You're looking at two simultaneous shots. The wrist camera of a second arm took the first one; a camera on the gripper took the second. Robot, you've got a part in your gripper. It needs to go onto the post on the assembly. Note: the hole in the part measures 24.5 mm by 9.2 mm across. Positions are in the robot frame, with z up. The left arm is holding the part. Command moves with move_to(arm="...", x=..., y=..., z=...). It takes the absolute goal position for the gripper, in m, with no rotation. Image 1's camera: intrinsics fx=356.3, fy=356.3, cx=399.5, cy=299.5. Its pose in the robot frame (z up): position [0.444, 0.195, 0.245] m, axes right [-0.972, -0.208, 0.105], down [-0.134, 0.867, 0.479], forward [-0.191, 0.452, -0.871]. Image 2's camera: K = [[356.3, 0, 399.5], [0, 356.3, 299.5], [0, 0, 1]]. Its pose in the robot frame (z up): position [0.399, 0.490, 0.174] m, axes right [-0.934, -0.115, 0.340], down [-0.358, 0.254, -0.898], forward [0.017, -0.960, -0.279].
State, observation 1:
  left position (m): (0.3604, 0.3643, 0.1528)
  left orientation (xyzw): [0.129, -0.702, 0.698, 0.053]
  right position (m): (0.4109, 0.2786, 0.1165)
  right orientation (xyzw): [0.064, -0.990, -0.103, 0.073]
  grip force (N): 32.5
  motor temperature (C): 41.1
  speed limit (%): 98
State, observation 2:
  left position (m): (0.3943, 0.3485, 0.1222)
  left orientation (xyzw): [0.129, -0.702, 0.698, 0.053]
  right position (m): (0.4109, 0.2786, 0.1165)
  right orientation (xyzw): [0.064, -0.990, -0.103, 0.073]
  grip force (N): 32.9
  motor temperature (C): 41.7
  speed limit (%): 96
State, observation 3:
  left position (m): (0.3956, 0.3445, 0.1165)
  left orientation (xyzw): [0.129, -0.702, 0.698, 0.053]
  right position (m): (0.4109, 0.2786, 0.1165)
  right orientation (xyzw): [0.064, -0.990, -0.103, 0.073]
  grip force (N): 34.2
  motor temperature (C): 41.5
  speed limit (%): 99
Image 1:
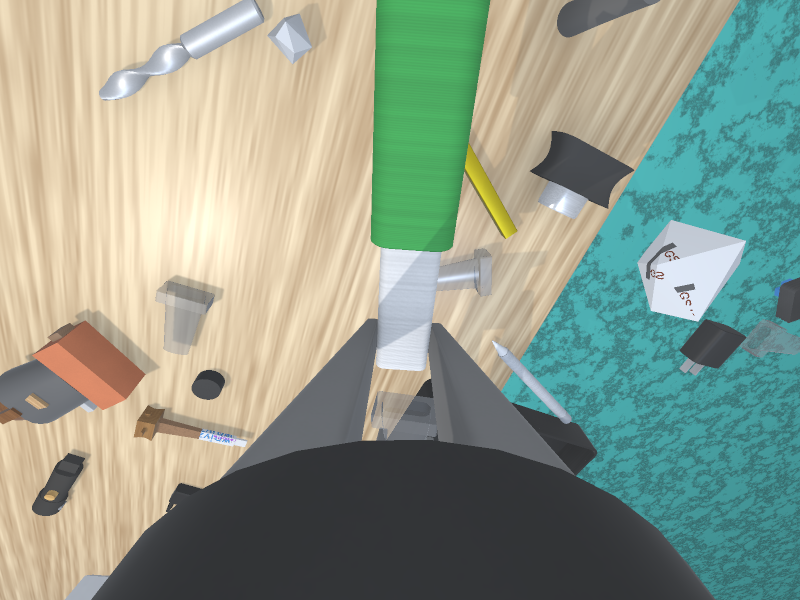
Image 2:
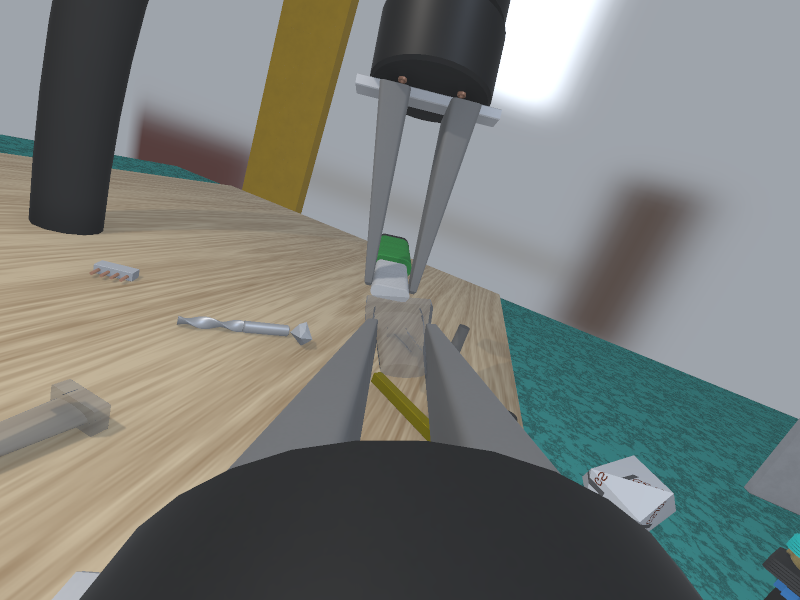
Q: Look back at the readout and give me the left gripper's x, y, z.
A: (0.3956, 0.3445, 0.1165)

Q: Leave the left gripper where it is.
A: move_to(arm="left", x=0.3956, y=0.3445, z=0.1165)
